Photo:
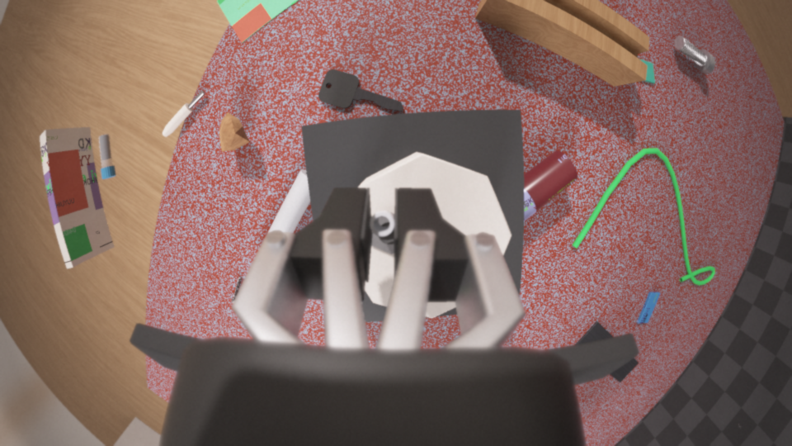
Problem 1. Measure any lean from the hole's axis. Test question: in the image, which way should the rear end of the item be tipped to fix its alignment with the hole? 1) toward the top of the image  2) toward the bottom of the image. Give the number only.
2
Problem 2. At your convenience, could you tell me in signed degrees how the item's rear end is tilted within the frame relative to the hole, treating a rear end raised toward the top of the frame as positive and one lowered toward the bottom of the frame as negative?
+12°
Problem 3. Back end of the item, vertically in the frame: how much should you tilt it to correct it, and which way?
12°, down
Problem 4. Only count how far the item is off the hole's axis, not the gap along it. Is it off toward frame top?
Yes
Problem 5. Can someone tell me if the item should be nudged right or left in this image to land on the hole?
It should be nudged right.
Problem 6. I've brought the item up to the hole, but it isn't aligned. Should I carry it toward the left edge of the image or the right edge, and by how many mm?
The right edge, 1.6 mm
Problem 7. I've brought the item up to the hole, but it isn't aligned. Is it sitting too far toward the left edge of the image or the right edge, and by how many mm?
The left edge, 1.6 mm
